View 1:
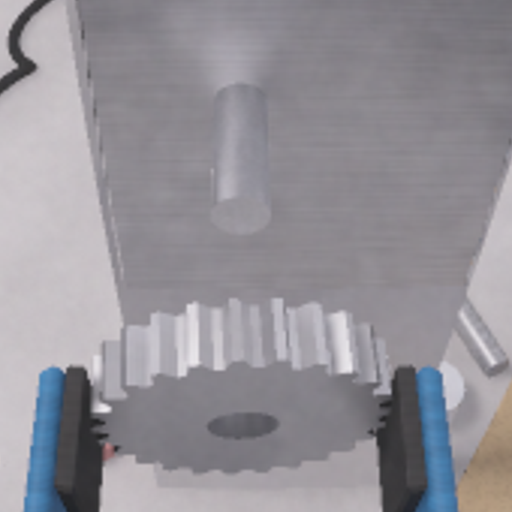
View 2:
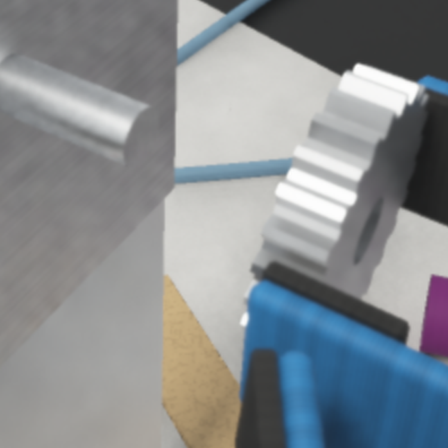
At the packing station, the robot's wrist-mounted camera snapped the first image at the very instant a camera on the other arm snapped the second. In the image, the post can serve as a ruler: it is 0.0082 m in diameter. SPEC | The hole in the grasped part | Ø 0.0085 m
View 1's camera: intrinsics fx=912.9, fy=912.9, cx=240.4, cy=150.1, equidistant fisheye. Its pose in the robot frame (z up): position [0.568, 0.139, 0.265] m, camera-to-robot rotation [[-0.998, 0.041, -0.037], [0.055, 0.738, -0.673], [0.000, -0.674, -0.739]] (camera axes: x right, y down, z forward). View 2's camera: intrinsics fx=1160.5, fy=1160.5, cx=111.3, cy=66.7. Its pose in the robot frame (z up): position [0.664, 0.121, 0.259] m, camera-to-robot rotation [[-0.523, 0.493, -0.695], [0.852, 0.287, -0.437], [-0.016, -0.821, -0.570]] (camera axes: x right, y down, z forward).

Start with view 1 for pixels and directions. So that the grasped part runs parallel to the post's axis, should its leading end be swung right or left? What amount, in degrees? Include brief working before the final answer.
Leading end at (239, 370)
10 mm back along its center line: (244, 448)
If it were straight, that would be at (239, 446)
The difference has a component of 4.8 px right
At about 8.72 px/mm, that's 4.8 / 8.72 = 0.6 mm
Its tail end leans asin(0.6 / 10) = 3° that way, so its leading end points left
=> 3 degrees right

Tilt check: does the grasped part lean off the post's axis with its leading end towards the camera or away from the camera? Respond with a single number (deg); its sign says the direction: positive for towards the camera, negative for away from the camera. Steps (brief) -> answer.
If it were straight, the grasped part would be seen about 61° from end-on
It's seen about 65° from end-on
Its tail end leans 65 - 61 = 4° away from the camera, so its leading end points towards the camera
=> 4
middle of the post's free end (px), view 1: (240, 215)
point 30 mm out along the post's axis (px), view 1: (240, 416)
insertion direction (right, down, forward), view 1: [0.00, -0.74, 0.67]
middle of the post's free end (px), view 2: (141, 137)
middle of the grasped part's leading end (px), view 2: (310, 207)
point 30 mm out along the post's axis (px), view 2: (359, 226)
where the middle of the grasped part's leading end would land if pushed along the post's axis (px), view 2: (141, 137)
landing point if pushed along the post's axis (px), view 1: (239, 216)
